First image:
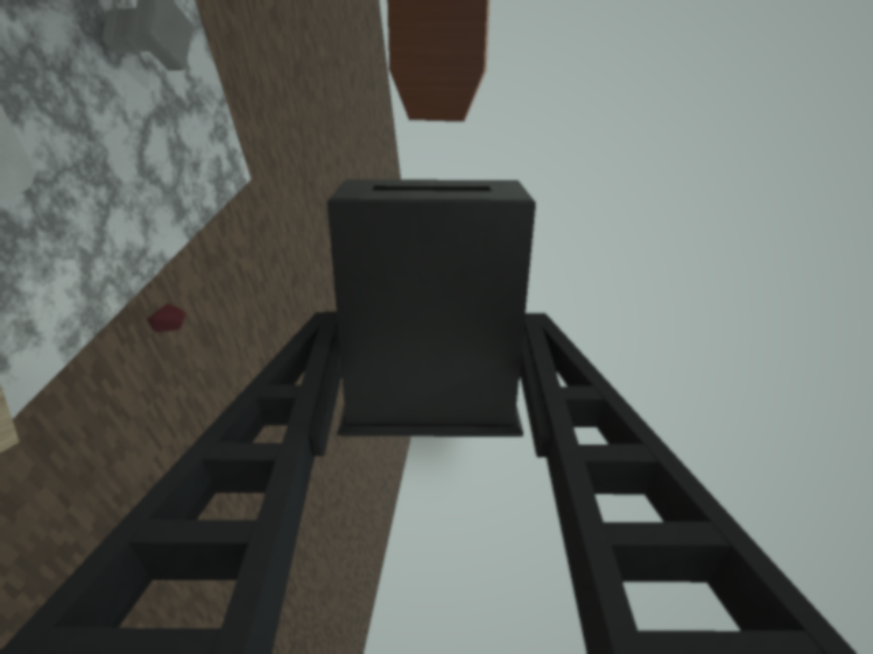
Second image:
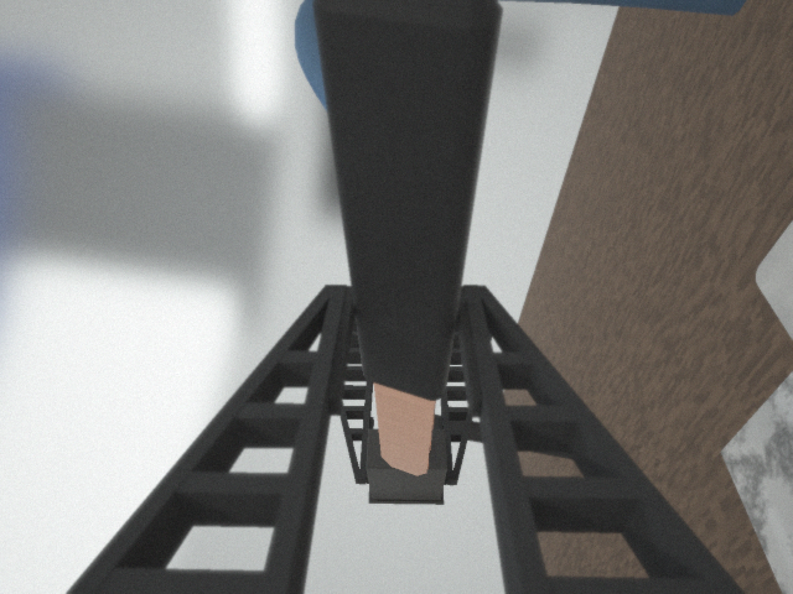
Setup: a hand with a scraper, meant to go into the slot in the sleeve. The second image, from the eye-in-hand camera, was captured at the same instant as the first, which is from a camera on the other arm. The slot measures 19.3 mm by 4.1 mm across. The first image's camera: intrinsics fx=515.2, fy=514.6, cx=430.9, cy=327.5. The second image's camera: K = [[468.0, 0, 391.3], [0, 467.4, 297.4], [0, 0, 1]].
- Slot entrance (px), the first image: (431, 188)
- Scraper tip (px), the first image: (436, 121)
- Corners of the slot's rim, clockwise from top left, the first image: (373, 185), (489, 186), (492, 191), (371, 190)
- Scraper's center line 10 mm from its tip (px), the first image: (437, 56)
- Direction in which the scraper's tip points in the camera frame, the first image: [0.00, 0.89, 0.45]
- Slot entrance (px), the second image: (406, 448)
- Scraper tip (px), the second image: (404, 470)
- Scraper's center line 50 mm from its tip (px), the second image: (404, 410)
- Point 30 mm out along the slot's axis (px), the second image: (406, 415)
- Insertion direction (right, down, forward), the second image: [0.02, 0.63, 0.78]
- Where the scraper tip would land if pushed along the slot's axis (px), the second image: (404, 478)
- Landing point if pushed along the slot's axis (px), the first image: (436, 175)
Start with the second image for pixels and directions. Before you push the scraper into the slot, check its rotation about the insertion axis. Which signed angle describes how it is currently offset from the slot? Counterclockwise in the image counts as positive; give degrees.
-19.0°
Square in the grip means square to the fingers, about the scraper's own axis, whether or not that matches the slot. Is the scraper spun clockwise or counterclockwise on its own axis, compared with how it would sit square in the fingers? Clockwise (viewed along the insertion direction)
Clockwise
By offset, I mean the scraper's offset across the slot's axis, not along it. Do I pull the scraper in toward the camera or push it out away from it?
Push it out away from the camera, 11.8 mm.
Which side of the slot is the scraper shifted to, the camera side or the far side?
The camera side, 11.8 mm.
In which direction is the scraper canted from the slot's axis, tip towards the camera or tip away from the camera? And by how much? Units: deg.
0.0°
